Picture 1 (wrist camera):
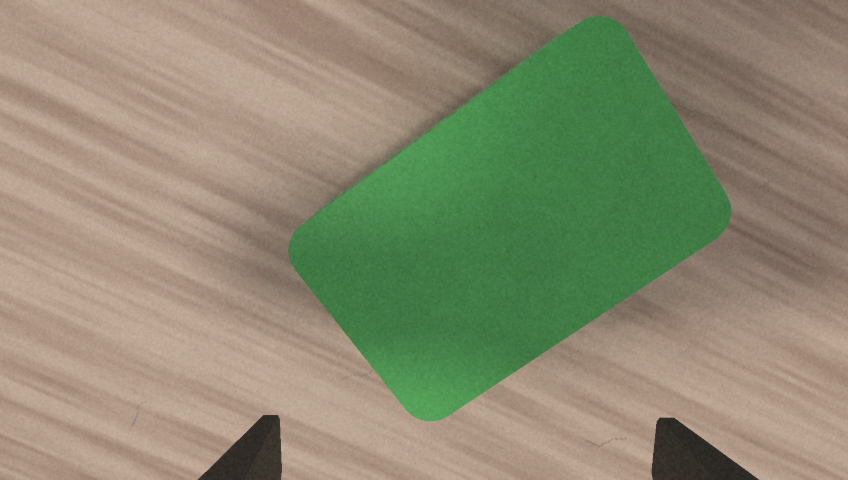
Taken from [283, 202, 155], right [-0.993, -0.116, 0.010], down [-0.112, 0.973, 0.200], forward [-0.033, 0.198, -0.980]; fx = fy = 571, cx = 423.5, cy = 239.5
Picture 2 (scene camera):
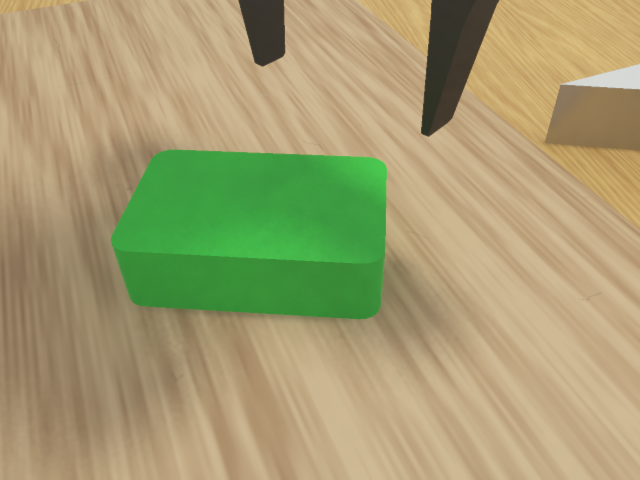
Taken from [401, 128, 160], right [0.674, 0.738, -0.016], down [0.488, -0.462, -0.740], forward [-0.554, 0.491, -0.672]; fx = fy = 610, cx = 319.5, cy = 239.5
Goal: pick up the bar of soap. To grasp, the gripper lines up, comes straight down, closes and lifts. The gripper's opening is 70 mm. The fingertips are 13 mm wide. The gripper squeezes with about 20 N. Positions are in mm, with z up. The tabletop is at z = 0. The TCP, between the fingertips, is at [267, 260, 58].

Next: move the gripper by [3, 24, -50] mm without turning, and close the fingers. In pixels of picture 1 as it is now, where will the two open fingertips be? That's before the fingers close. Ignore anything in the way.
[307, 422] and [556, 424]

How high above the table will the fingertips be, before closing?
8 mm

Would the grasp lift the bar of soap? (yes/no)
no

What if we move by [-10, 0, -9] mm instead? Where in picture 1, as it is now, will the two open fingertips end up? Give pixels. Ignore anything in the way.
[342, 424] and [684, 426]
